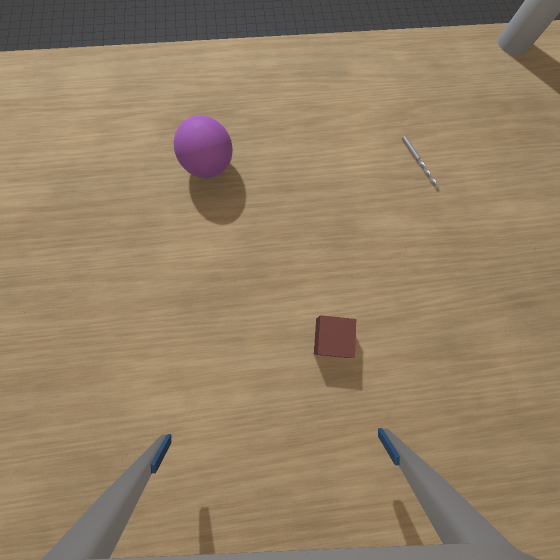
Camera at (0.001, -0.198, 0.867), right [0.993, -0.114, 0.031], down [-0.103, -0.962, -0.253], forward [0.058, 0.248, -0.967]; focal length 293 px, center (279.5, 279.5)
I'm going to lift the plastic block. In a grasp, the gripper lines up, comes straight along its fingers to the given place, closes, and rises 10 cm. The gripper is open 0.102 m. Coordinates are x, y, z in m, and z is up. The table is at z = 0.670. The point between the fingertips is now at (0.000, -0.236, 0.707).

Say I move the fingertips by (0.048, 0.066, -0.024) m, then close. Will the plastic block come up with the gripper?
No.
